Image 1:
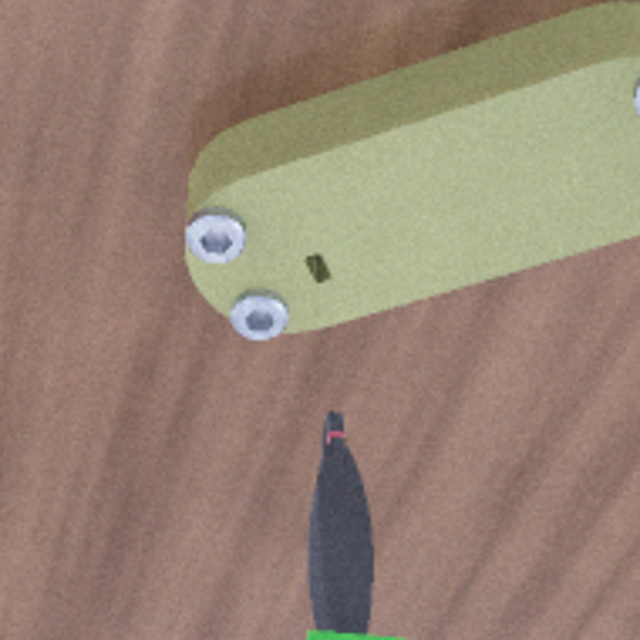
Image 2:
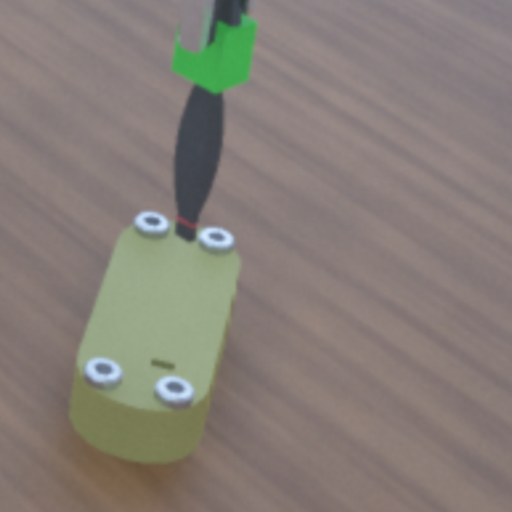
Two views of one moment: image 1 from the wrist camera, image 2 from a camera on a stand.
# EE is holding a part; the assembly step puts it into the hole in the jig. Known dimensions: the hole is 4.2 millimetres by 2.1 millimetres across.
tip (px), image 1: [332, 423]
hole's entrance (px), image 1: [318, 268]
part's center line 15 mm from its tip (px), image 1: [338, 531]
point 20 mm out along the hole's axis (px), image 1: [320, 389]
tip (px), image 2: [184, 237]
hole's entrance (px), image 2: [162, 364]
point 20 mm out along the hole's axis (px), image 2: [178, 267]
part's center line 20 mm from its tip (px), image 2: [200, 135]
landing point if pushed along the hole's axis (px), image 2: [164, 361]
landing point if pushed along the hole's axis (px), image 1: [327, 266]

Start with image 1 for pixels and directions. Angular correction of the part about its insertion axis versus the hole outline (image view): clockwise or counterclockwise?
counterclockwise

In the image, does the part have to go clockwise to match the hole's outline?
No.

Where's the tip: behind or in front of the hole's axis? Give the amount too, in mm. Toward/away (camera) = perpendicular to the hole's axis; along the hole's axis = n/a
0.3 mm in front

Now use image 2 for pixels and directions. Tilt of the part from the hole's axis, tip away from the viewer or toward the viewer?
toward

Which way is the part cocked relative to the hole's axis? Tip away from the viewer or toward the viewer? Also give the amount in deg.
2° toward
